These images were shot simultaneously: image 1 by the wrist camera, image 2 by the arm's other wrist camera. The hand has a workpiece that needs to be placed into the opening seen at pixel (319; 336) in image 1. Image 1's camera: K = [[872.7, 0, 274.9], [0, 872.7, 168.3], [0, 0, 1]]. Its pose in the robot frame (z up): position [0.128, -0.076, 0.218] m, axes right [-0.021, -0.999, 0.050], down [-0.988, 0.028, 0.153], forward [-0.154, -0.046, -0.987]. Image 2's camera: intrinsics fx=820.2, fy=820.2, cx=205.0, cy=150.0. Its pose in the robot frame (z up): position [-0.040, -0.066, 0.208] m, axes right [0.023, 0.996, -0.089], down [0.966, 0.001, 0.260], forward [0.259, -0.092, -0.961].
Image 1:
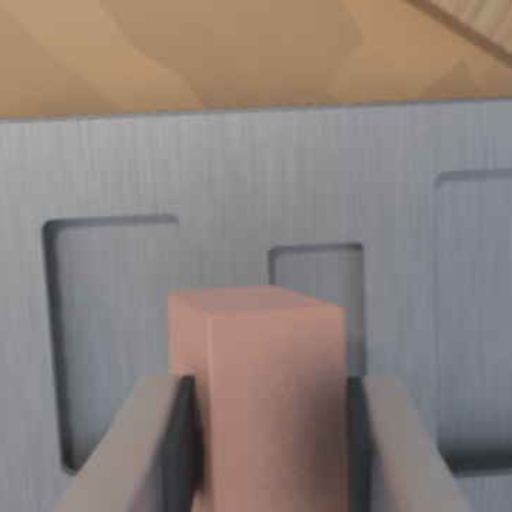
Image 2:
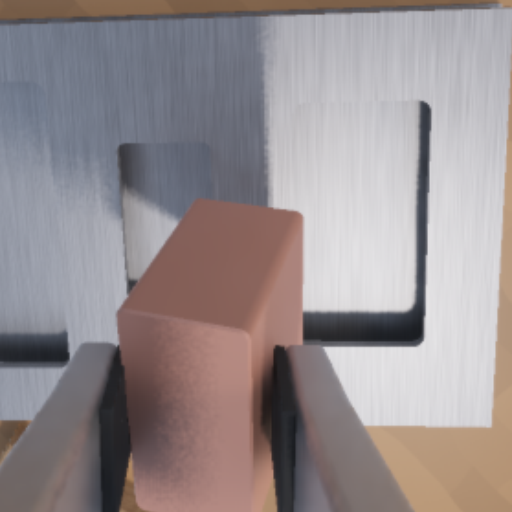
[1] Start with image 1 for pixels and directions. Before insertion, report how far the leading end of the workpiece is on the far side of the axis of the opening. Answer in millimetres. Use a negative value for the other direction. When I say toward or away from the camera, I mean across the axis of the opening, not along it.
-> -3.6
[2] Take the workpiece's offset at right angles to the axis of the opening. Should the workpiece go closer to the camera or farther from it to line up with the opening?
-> Farther
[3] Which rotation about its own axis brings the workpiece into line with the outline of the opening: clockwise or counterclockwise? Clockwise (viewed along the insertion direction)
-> Counterclockwise
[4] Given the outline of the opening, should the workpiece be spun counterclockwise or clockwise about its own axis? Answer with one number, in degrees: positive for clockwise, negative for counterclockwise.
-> -2
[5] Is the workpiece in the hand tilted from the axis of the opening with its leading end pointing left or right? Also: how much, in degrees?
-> 15° left
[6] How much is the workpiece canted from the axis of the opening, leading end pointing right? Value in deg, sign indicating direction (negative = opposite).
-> -15
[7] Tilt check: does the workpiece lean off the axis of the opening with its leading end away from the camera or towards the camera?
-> Away
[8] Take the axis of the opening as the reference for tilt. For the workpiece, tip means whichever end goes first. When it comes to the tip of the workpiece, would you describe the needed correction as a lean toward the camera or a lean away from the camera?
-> Toward
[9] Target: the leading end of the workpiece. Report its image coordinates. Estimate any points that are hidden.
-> [227, 402]
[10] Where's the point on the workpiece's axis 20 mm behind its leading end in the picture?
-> [249, 423]
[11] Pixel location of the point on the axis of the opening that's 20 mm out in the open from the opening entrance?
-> [327, 363]
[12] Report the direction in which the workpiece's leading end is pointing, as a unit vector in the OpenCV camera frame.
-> [-0.28, 0.04, 0.96]
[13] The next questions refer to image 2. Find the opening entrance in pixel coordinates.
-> [167, 230]
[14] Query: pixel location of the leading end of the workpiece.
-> [249, 298]
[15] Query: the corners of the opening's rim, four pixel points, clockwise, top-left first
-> [116, 143], [209, 141], [217, 313], [128, 313]
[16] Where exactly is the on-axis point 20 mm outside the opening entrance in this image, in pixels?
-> [157, 257]
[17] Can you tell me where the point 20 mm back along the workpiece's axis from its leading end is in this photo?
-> [224, 352]
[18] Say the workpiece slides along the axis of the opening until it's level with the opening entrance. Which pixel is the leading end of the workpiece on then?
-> [255, 234]
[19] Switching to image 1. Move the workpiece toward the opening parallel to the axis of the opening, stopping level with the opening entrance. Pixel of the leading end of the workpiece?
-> [227, 337]
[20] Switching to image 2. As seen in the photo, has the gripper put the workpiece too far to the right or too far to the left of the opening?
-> It has put it too far to the right.
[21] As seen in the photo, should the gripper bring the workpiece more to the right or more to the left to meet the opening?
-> It should bring it more to the left.
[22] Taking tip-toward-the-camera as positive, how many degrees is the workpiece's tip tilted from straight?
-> 14 degrees
